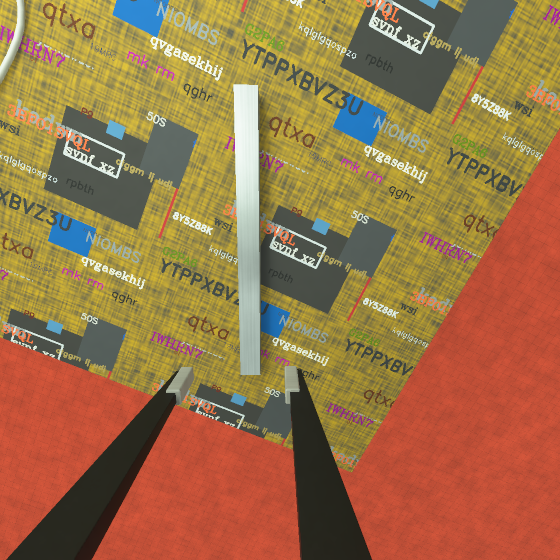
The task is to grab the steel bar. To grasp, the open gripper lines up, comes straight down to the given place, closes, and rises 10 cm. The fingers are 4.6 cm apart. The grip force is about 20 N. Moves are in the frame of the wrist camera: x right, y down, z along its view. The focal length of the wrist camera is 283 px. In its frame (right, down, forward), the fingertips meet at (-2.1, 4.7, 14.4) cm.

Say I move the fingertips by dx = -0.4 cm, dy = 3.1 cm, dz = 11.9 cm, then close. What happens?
It swings in the fingers, since they grip too far from its center of mass.

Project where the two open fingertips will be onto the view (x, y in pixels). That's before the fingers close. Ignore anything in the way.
(228, 364) and (277, 364)

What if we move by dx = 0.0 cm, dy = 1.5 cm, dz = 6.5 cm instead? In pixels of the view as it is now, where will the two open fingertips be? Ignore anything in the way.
(220, 364) and (283, 363)

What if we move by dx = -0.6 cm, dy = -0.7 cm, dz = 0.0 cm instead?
(182, 359) and (273, 358)
